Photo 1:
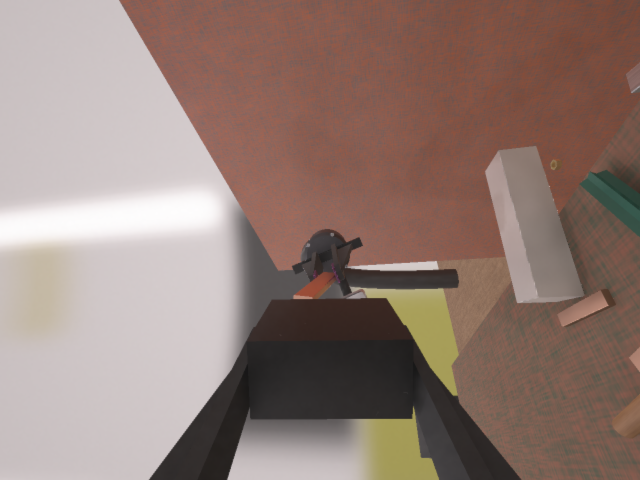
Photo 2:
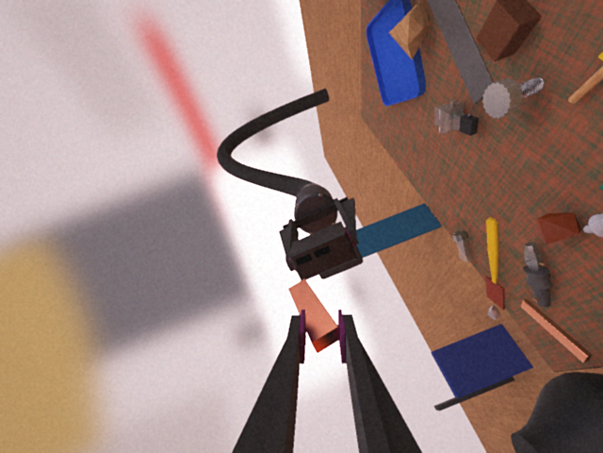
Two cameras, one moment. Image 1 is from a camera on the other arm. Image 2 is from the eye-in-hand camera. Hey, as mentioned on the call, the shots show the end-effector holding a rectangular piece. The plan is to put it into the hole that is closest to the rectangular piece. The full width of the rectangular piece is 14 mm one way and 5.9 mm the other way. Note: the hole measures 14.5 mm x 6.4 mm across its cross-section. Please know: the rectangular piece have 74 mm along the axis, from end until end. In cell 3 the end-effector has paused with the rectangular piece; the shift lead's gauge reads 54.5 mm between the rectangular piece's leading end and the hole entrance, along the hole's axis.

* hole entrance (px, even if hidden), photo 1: (296, 335)
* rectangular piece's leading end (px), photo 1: (302, 300)
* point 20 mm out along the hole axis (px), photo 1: (300, 320)
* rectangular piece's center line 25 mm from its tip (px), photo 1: (314, 290)
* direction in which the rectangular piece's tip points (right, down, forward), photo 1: [-0.29, 0.10, -0.95]
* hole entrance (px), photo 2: (303, 259)
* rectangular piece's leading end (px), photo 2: (298, 286)
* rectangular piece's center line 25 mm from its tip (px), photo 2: (305, 299)
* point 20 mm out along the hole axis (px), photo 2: (302, 267)
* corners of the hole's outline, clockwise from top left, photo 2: (294, 259), (309, 253), (312, 259), (297, 265)
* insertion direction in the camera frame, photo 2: [0.05, -0.20, 0.98]
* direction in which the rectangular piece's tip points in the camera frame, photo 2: [-0.19, -0.08, 0.98]
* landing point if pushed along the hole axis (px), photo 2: (302, 260)
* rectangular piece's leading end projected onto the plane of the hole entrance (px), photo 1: (293, 334)
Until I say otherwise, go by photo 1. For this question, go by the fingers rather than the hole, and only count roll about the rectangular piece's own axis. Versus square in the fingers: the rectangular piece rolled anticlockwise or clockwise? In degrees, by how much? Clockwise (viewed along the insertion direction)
anticlockwise, 25.2°
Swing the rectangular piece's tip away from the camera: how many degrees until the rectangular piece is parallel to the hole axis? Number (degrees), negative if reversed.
-4.3
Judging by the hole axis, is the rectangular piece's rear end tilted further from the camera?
no
